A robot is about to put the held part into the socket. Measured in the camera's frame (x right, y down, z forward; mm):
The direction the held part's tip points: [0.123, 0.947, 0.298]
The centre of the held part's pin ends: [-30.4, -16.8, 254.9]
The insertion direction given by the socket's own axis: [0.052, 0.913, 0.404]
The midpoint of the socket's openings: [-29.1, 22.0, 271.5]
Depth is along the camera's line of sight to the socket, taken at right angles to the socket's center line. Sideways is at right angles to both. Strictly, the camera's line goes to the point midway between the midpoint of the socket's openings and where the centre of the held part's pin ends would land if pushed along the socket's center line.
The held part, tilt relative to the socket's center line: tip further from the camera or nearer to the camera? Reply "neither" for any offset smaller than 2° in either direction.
nearer
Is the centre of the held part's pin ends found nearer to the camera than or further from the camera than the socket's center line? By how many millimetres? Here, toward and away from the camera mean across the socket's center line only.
further, 0.4 mm
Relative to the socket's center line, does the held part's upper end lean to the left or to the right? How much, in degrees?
left, 3°
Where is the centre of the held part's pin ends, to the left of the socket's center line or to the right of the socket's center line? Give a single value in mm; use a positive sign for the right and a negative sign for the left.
0.9
